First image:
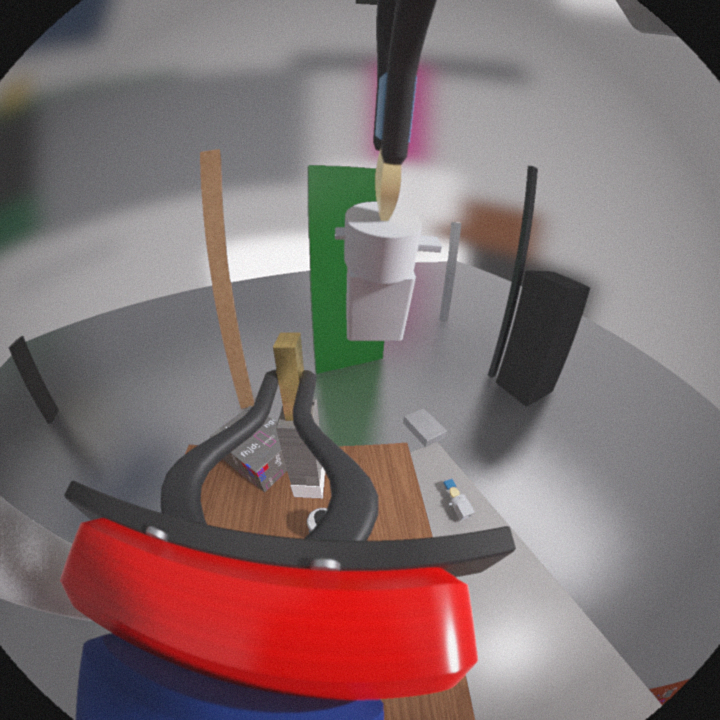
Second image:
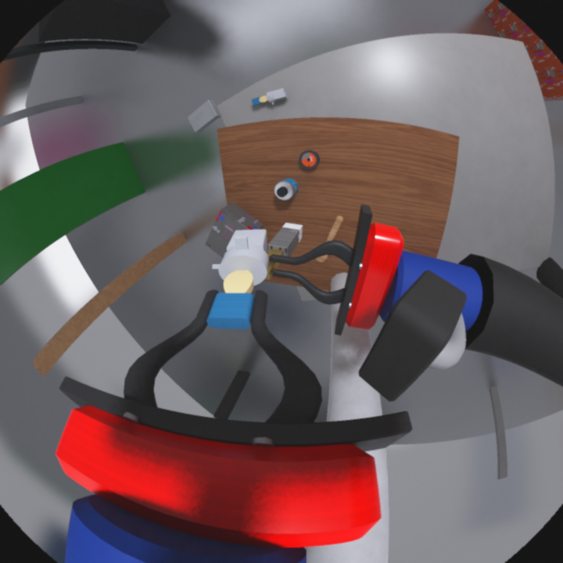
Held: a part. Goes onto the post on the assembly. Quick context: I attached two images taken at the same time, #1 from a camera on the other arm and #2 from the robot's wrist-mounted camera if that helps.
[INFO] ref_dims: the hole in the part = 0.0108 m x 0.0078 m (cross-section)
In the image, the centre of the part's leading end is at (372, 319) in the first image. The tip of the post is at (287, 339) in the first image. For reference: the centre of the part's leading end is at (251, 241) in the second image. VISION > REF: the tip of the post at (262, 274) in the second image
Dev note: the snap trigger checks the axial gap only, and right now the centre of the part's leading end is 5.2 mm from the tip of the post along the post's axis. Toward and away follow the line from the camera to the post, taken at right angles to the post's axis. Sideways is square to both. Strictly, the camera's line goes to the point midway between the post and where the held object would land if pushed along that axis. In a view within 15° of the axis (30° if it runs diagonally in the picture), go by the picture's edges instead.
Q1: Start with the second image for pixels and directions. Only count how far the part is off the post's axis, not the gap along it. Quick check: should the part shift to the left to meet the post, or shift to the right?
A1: It should shift to the right.
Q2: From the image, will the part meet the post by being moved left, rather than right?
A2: No
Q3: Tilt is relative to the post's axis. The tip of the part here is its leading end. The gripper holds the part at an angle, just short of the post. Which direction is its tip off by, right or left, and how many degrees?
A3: Left, 13 degrees
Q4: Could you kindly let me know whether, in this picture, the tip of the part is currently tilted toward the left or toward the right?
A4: The tip is tilted toward the left.
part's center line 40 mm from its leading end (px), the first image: (385, 197)
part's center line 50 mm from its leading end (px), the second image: (236, 290)
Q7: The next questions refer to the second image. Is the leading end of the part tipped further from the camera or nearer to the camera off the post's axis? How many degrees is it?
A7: further, 11 degrees
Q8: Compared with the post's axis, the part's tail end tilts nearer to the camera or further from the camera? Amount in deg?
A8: nearer, 11 degrees
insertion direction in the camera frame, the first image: [-0.02, 0.84, 0.55]
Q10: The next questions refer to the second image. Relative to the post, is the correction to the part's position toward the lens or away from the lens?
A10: Away from the lens
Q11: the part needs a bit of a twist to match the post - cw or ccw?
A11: cw
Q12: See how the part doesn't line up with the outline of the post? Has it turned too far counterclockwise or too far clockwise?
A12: counterclockwise
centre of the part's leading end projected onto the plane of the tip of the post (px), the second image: (254, 238)
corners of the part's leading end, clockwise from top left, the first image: (346, 300), (394, 301), (402, 341), (347, 341)
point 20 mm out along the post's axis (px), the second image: (251, 291)
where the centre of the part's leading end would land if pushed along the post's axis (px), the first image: (372, 333)
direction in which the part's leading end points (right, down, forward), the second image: [0.02, -0.59, 0.81]
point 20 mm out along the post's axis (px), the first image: (281, 279)
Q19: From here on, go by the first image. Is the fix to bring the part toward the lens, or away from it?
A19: Toward the lens, 2 mm.
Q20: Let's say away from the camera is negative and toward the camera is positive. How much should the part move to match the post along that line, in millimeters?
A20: +2 mm
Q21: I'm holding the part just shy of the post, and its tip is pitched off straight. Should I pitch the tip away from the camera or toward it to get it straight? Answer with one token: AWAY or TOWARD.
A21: TOWARD
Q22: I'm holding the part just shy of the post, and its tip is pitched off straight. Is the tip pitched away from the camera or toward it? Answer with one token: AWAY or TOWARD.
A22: AWAY
